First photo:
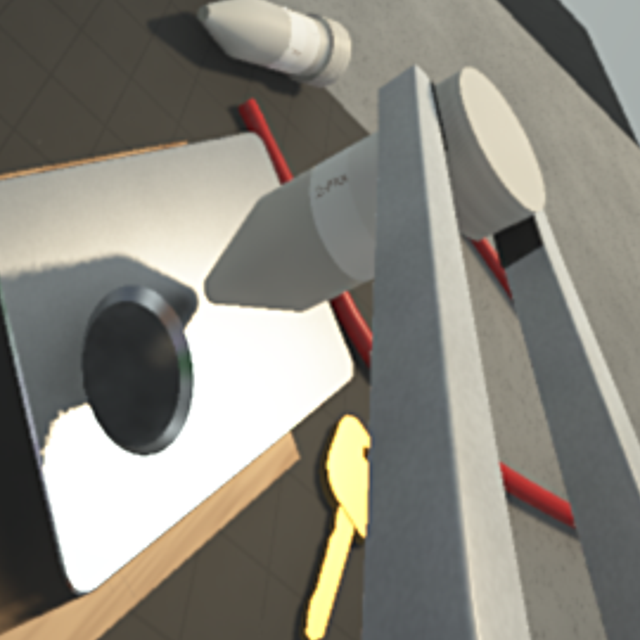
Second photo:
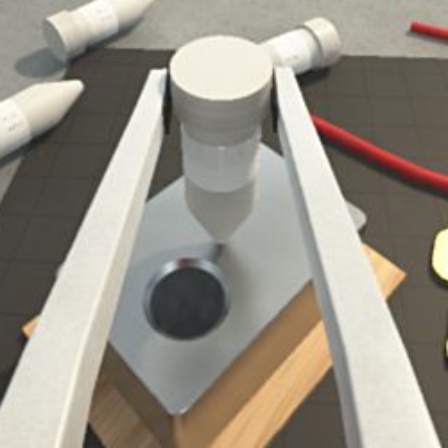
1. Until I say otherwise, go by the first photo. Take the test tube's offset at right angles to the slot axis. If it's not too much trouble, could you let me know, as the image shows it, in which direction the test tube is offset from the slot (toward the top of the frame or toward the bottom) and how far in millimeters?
Toward the top of the frame, 5 mm
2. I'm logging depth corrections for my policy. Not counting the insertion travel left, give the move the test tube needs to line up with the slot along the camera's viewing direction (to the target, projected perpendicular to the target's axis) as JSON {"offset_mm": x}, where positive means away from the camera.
{"offset_mm": -21}
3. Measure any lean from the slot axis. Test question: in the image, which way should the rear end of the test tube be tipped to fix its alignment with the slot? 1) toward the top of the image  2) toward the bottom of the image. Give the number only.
1
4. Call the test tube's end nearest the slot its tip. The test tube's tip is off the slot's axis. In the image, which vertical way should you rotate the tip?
Down
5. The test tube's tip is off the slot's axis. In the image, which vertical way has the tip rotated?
Up
